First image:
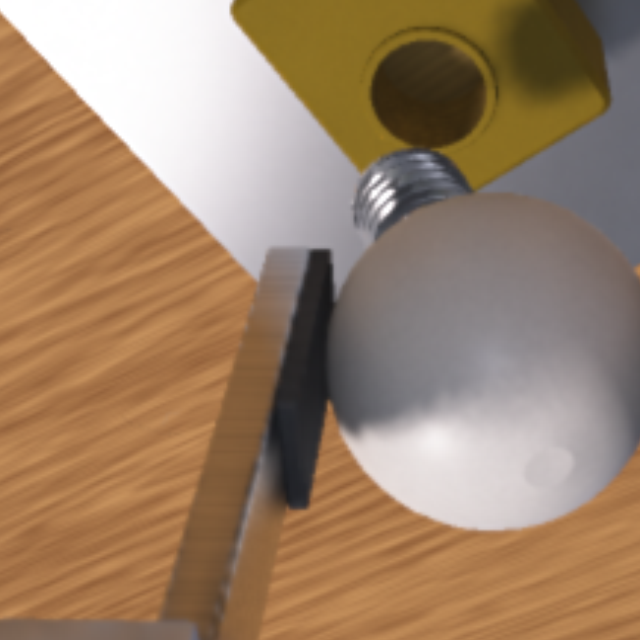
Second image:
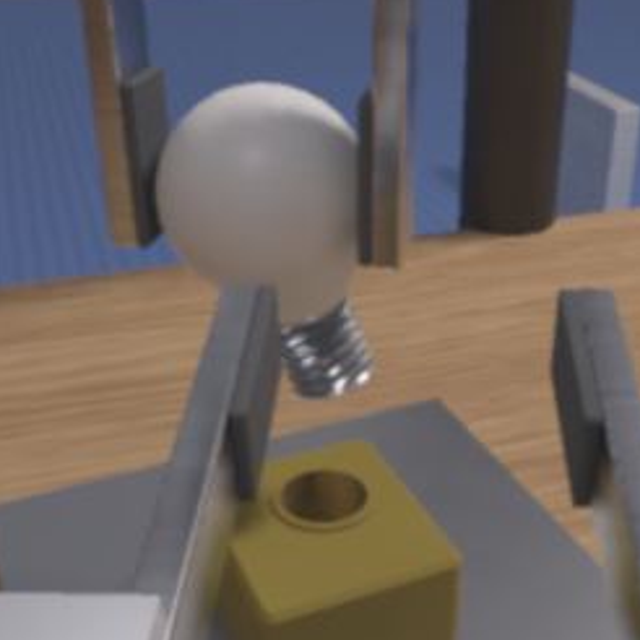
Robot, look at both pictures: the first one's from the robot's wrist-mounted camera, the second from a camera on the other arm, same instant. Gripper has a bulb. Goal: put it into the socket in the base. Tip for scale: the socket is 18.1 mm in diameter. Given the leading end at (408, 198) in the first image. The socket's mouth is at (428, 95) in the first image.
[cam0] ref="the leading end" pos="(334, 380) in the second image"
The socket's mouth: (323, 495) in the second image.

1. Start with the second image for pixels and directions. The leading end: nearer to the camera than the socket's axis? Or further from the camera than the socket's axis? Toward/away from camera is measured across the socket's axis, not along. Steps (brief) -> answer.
The second image: leading end at (334, 380), socket at (323, 495)
The first image: leading end at (408, 198), socket at (428, 95)
Let g be the gap along the axis, d the offset away from the second image's camera, and s the offset to the right in the second image
s ≈ 2.5 mm
In the second image it looks 22.4 mm out along the axis: 0.8 g + 0.6 d = 22.4
In the first image it looks 14.3 mm out along the axis: 0.42 g + 0.85 d + 0.33 s = 14.3
Solving: g = 25.6 mm, d = 3.2 mm
Answer: Further
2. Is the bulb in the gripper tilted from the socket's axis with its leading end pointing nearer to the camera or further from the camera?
Nearer
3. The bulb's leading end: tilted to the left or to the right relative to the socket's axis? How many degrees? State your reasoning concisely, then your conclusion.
Leading end at (334, 380)
50 mm back along its center line: (244, 136)
If it were straight, that would be at (330, 129)
The difference has a component of 86.9 px to the left
At about 5.79 px/mm, that's 86.9 / 5.79 = 15.0 mm
Its back end leans asin(15.0 / 50) = 17° that way, so its leading end points to the right
Answer: Right, 17 degrees
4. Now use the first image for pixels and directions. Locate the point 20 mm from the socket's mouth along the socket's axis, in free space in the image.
(421, 155)
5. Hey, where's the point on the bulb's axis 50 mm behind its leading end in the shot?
(523, 418)
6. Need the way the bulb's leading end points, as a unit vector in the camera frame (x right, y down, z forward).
[-0.29, -0.56, 0.77]
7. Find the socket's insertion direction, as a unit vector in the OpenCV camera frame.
[0.02, -0.58, 0.81]
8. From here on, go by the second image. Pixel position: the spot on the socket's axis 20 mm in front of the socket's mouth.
(321, 412)
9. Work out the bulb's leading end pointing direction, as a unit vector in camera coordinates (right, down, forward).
[0.28, 0.86, 0.42]
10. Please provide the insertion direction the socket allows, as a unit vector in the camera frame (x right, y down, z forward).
[-0.02, 0.87, 0.49]
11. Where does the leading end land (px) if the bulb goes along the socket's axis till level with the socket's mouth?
(335, 485)
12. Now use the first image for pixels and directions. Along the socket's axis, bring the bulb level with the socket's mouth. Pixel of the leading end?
(418, 119)
